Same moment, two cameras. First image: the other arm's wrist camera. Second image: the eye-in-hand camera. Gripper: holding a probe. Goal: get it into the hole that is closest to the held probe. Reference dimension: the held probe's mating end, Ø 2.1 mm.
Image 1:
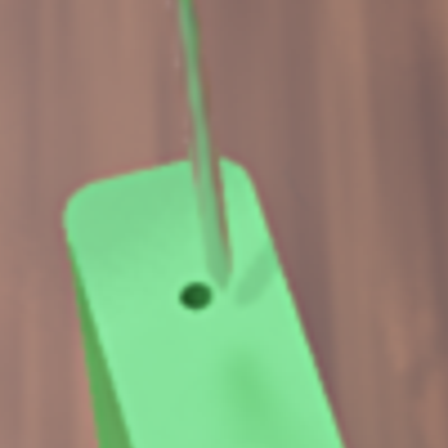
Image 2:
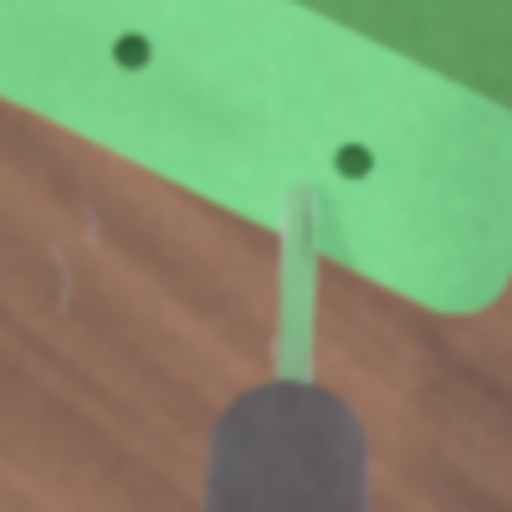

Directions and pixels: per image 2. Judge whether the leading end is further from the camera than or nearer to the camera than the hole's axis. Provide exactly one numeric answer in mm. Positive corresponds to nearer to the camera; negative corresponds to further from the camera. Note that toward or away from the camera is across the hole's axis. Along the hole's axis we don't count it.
-0.6

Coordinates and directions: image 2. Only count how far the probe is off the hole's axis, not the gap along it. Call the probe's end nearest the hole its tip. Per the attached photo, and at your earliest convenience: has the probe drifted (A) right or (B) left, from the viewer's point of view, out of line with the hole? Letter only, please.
B

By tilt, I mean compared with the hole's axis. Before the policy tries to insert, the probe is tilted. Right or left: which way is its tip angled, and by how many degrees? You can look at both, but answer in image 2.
Left, 3 degrees

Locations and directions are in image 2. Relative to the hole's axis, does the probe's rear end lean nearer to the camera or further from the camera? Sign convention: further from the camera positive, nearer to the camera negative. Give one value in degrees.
-1

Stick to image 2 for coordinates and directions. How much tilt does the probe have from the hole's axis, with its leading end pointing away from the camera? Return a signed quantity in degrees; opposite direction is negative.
+1
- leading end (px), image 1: [223, 292]
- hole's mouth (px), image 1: [196, 296]
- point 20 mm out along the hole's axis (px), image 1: [180, 131]
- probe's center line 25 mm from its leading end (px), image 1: [191, 69]
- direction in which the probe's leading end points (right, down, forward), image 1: [0.04, 0.57, 0.82]
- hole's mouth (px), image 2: [353, 161]
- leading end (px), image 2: [301, 181]
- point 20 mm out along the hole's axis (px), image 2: [337, 279]
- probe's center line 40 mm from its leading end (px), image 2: [288, 453]
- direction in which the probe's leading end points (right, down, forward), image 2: [0.03, -0.29, 0.96]
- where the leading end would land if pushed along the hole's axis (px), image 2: [304, 162]
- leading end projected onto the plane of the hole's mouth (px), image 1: [225, 320]
